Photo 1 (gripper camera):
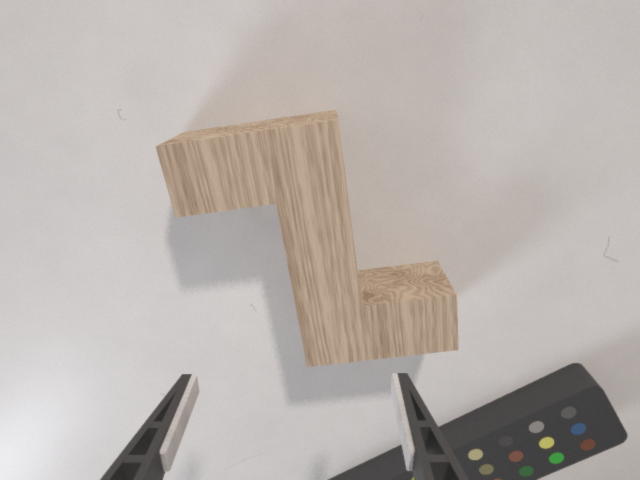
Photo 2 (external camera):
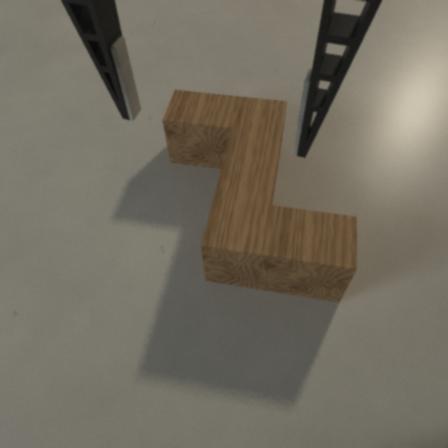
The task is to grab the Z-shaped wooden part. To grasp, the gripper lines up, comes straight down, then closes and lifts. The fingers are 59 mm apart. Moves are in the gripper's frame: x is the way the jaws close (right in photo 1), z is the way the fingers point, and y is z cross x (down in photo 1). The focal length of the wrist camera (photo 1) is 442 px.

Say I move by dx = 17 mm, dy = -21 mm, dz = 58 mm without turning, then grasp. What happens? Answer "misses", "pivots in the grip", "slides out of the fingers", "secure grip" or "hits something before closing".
secure grip
